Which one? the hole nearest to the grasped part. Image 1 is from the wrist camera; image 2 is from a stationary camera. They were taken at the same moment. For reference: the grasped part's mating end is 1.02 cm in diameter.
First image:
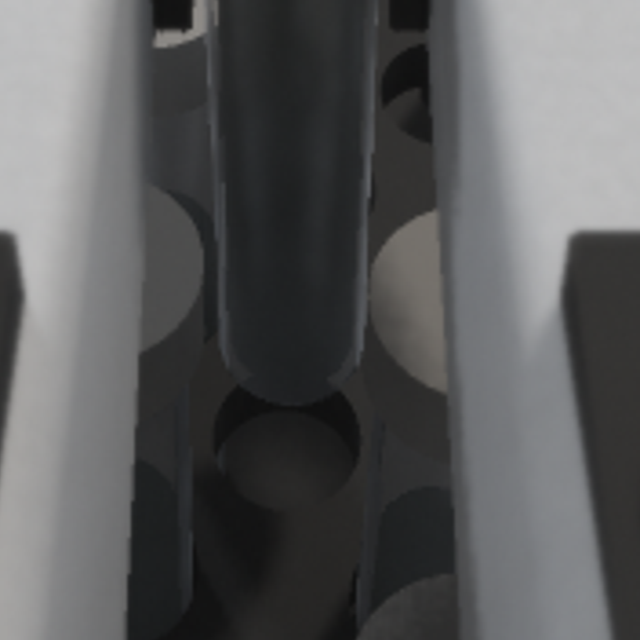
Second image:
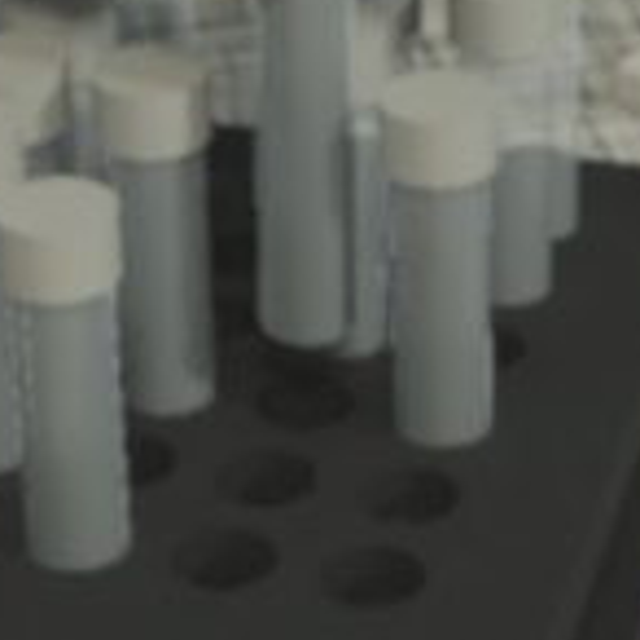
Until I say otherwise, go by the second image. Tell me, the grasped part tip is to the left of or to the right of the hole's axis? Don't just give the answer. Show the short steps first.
Lower end at (307, 324), hole at (304, 403)
Gap along the axis ≈ 10.3 mm
Pushed straight in, it lands at (310, 408)
Its miss has a component of 6.1 px to the right
Scale that way ≈ 9.34 px/mm
Offset = 6.1 / 9.34 = 0.7 mm
Final answer: right
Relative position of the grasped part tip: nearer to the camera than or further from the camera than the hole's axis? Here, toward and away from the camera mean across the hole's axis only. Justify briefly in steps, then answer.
The second image: lower end at (307, 324), hole at (304, 403)
The first image: lower end at (292, 345), hole at (286, 437)
Let g be the gap along the axis, d the offset away from the second image's camera, and s the offset to the right in the second image
s ≈ 0.7 mm
In the second image it looks 8.2 mm out along the axis: 0.86 g + 0.51 d = 8.2
In the first image it looks 6.1 mm out along the axis: 0.47 g - 0.76 d + 0.46 s = 6.1
Solving: g = 10.3 mm, d = -1.2 mm
Final answer: nearer
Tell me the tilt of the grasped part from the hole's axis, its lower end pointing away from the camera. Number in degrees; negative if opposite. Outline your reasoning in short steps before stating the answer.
If it were straight, the grasped part would be seen about 60° from end-on
It's seen about 61° from end-on
Its back end leans 61 - 60 = 1° further from the camera, so its lower end points nearer to the camera
Final answer: -1
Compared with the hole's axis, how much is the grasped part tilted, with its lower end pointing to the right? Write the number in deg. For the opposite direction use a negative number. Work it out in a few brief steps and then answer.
Lower end at (307, 324)
30 mm back along its center line: (305, 65)
If it were straight, that would be at (297, 66)
The difference has a component of 7.3 px to the right
At about 9.83 px/mm, that's 7.3 / 9.83 = 0.7 mm
Its back end leans asin(0.7 / 30) = 1° that way, so its lower end points to the left
Final answer: -1
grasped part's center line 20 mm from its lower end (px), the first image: (291, 176)
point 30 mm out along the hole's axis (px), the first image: (297, 199)
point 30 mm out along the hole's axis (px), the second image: (294, 152)
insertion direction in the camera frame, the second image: [0.03, 0.88, 0.47]
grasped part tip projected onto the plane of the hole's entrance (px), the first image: (288, 419)
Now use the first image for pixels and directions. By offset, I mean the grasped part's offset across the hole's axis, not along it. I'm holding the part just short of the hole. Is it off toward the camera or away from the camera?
It's off away from the camera.
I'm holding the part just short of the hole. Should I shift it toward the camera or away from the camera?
I should shift it toward the camera.
